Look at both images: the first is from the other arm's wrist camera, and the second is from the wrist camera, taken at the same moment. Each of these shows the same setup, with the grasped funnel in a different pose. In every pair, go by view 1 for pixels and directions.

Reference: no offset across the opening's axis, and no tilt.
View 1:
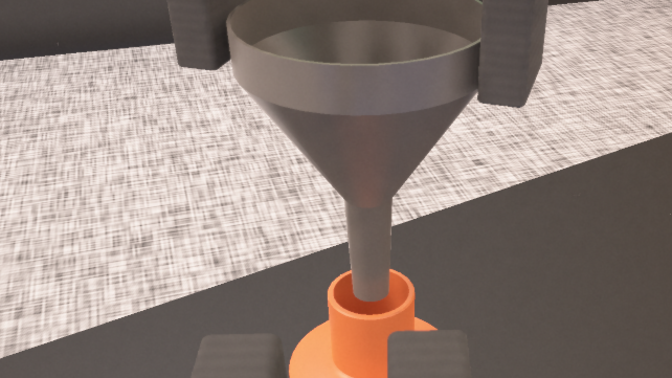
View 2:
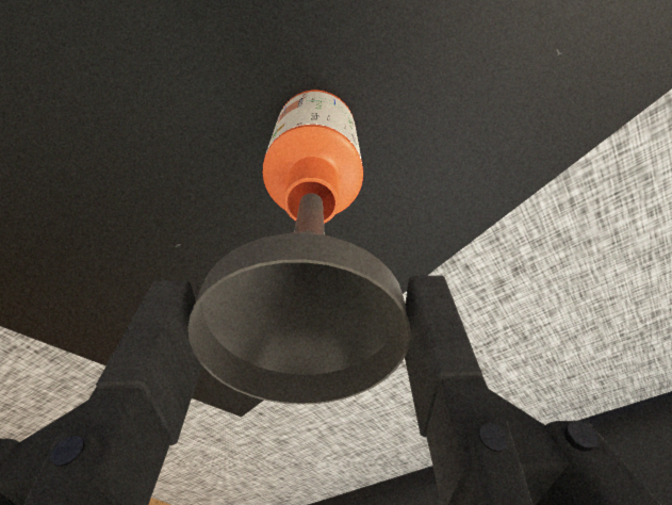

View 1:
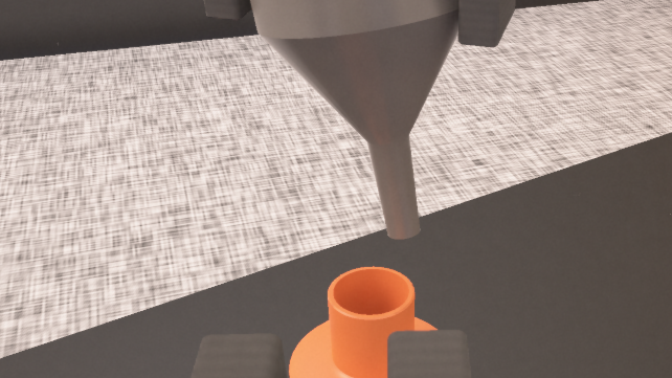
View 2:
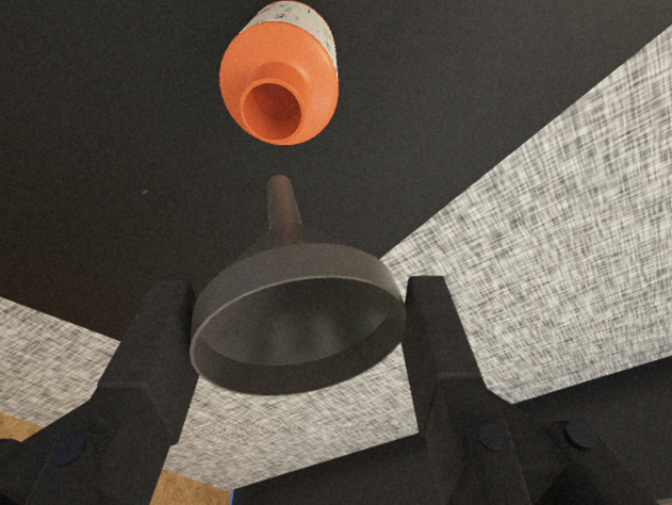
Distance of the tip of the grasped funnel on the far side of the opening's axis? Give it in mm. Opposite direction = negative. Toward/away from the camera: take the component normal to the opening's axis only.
27.2
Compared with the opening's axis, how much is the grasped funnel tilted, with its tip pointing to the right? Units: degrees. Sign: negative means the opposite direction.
8
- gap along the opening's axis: 1.1 mm

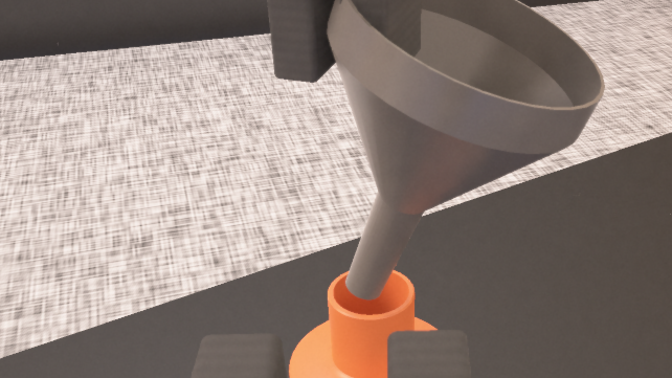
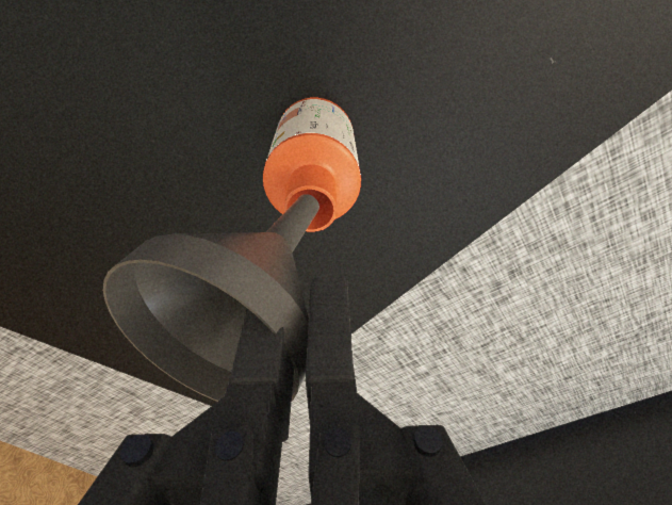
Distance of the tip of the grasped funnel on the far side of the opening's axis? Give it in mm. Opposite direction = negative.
-6.2
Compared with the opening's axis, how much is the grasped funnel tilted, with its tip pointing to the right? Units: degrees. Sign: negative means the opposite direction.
-20
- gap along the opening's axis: 6.3 mm
